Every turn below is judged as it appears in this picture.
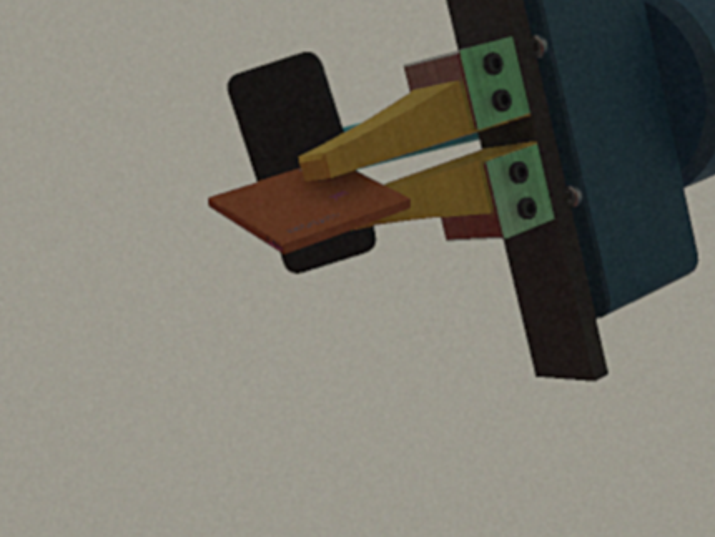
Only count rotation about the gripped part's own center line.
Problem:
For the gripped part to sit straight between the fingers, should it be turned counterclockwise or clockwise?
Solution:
counterclockwise
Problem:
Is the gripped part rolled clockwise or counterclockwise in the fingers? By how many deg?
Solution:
clockwise, 26°
